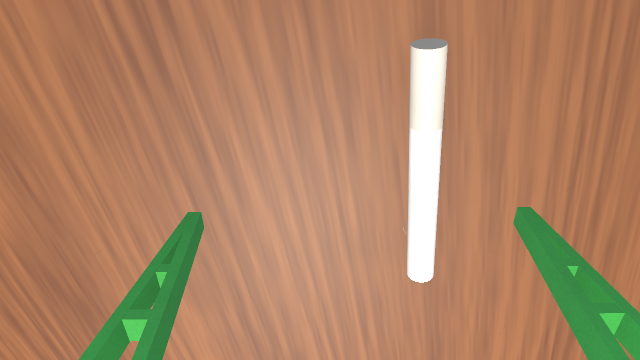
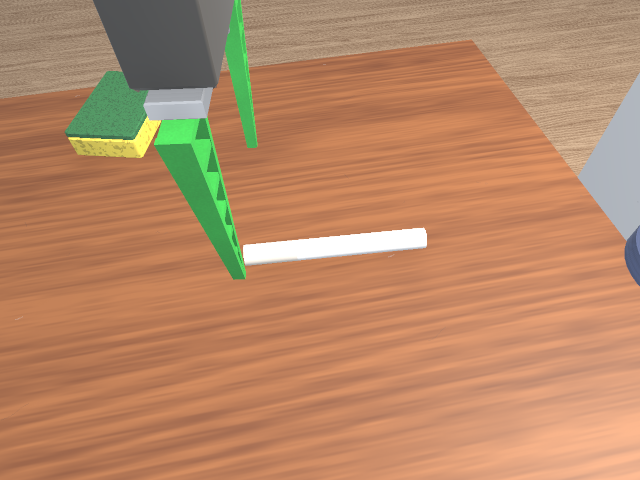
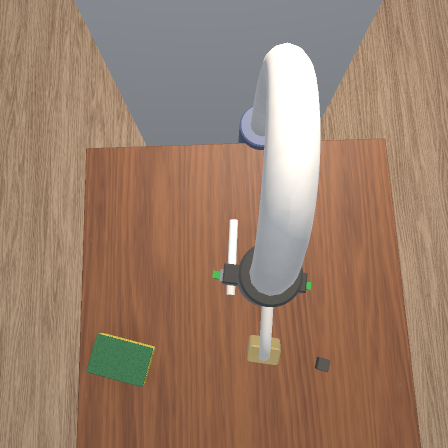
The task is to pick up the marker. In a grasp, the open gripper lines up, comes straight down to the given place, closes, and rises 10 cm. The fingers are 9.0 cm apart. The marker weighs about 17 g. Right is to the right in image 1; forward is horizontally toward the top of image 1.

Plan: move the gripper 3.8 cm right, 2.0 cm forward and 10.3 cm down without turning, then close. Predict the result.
It's held firmly, and lifts cleanly.
